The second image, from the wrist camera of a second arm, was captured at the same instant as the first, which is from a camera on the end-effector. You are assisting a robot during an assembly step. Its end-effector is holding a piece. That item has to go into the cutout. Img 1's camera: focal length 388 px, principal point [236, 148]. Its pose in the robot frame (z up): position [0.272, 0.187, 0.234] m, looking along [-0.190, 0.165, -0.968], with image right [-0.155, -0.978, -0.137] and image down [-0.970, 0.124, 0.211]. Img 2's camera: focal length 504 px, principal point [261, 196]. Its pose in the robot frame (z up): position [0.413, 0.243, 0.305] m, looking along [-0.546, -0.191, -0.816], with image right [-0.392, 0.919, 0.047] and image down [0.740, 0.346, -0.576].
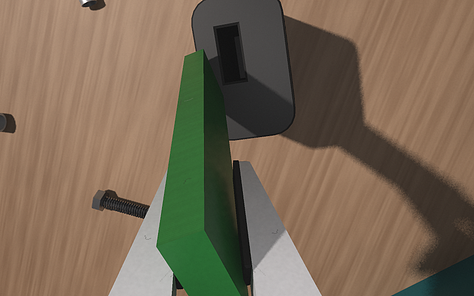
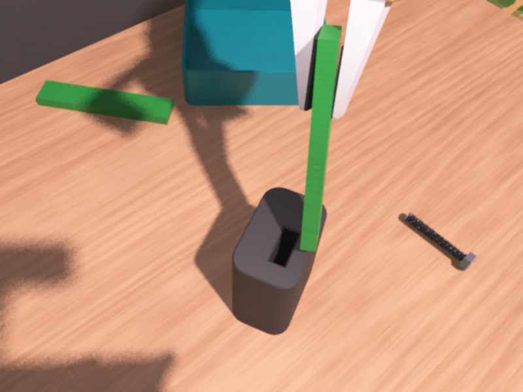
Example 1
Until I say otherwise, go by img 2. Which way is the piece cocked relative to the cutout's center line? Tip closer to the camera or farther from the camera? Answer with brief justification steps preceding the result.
If it were straight, the piece would be seen about 32° from end-on
It's seen about 52° from end-on
Its back end leans 52 - 32 = 20° farther from the camera, so its tip points closer to the camera
=> closer
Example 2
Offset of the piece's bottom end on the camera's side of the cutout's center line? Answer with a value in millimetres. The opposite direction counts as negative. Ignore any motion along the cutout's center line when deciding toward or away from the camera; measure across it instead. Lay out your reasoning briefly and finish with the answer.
Tip at [310, 237], cutout at [284, 245]
Gap along the axis ≈ 5.4 mm
Pushed straight in, it lands at [309, 242]
Its miss has a component of 8.2 px farther from the camera
Scale that way ≈ 1.59 px/mm
Offset = 8.2 / 1.59 = 5.2 mm
=> -5.2
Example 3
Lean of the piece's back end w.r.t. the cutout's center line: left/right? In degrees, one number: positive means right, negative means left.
-6
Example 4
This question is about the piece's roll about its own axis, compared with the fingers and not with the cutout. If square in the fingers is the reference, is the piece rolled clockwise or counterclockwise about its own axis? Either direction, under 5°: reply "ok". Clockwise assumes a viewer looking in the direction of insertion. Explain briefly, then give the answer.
Across its tip, its midline runs from [302, 236] to [318, 238]
Square in the fingers, that would run from [303, 235] to [317, 240]
So it's rolled about 21° counterclockwise
=> counterclockwise
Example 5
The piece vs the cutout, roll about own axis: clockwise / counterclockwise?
counterclockwise
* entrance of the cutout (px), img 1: [230, 54]
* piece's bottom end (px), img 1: [204, 76]
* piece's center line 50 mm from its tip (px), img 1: [205, 129]
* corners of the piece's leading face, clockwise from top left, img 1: [184, 56], [203, 48], [223, 95], [205, 102]
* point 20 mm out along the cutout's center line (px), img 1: [222, 53]
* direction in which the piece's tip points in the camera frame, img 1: [-0.08, -0.48, 0.87]
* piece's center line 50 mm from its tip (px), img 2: [318, 156]
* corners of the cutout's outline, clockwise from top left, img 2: [284, 226], [299, 232], [284, 266], [268, 259]
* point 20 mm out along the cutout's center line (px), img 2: [287, 226]
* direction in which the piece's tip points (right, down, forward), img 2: [-0.02, 0.83, 0.56]
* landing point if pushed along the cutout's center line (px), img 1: [207, 76]
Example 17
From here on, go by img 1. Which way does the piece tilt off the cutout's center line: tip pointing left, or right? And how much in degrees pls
left, 12°
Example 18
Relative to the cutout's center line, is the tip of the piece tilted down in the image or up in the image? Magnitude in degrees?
up, 17°
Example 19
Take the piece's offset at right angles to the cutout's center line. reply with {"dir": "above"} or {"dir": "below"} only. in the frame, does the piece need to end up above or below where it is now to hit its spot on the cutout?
{"dir": "above"}
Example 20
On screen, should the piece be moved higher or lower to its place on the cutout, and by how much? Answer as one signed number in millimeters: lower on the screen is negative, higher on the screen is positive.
+9.1 mm
